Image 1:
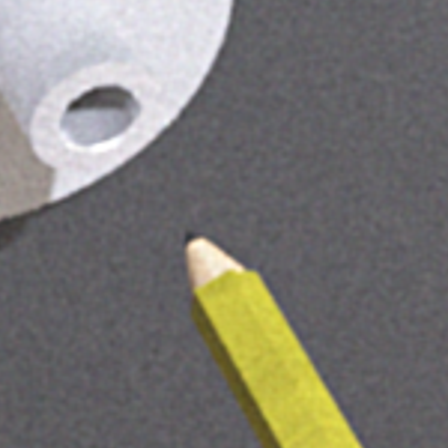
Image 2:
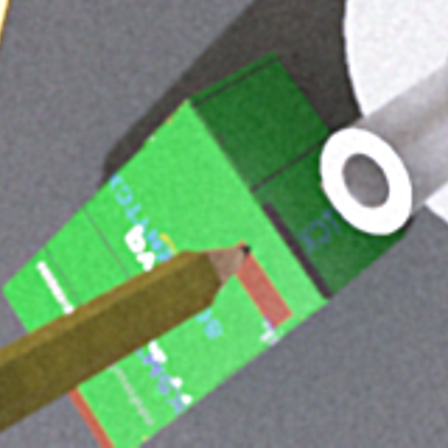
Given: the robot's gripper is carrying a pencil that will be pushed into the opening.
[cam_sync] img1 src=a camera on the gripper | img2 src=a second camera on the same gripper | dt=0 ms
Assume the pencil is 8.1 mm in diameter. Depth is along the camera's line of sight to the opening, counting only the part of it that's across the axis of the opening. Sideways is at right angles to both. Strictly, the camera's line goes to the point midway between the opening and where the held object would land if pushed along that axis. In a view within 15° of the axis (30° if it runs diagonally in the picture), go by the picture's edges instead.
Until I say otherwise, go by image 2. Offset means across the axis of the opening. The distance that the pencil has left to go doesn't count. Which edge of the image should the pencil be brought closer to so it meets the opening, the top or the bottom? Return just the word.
bottom

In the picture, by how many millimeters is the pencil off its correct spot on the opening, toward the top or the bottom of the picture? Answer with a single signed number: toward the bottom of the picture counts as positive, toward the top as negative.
-2.0 mm

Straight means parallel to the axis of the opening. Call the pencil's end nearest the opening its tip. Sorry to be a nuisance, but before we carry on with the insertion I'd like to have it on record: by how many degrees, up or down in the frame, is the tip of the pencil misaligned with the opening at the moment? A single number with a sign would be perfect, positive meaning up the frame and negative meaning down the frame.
-4°

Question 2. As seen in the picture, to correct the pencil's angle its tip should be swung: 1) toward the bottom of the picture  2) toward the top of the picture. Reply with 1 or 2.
2

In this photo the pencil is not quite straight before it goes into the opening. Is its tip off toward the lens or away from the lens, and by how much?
Away from the lens, 6°
